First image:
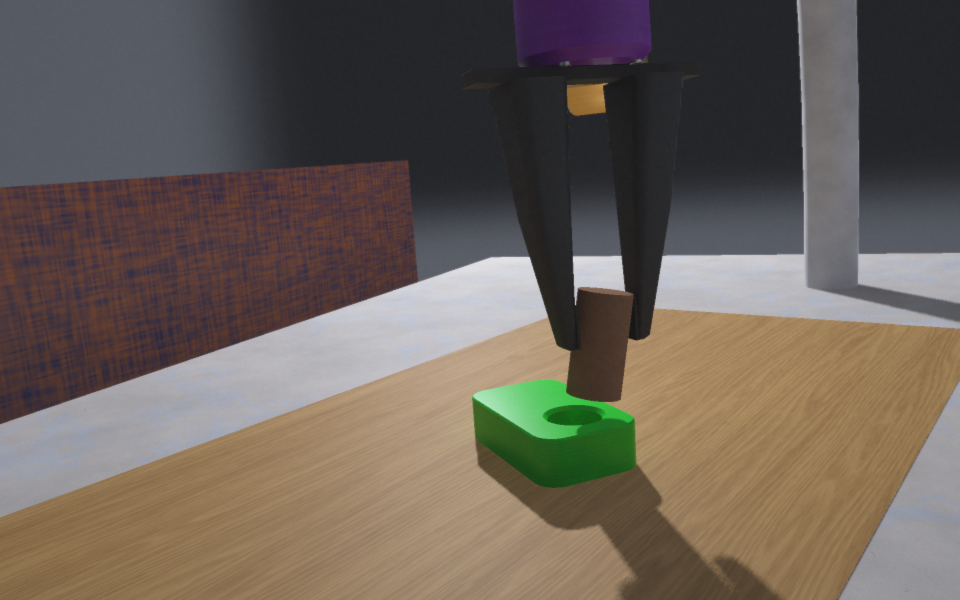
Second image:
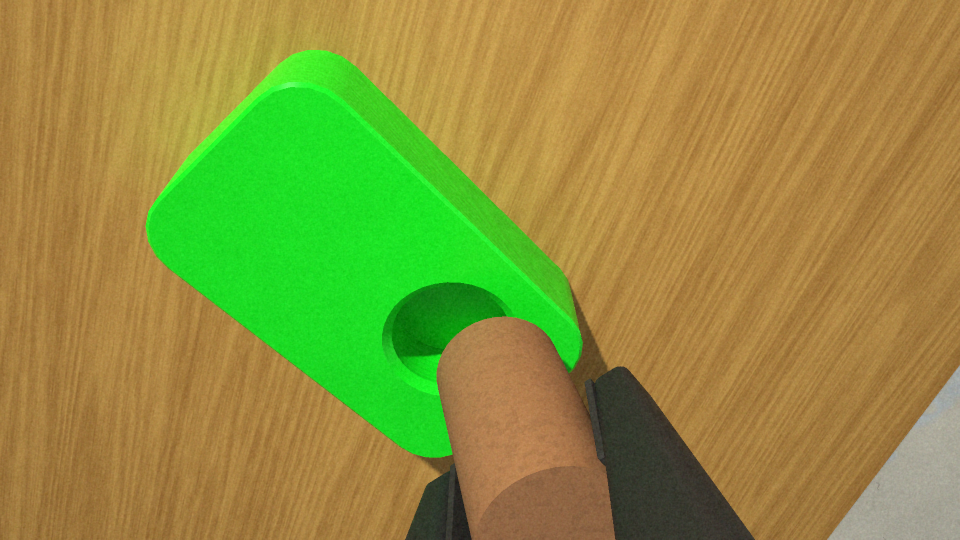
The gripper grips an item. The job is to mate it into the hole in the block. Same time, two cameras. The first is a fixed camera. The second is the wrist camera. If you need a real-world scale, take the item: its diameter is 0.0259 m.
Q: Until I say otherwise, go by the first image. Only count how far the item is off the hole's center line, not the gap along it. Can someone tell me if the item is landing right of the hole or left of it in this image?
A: It's landing right of it.
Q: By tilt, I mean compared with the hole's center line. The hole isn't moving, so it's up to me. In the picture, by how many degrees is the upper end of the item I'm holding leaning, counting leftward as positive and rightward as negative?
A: -9°
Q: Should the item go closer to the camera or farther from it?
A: Farther
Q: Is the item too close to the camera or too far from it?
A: Too close
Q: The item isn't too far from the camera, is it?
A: No, it isn't.
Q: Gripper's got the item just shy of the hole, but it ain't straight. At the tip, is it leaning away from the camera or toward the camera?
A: Toward
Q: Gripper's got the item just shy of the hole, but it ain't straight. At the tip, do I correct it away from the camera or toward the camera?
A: Away
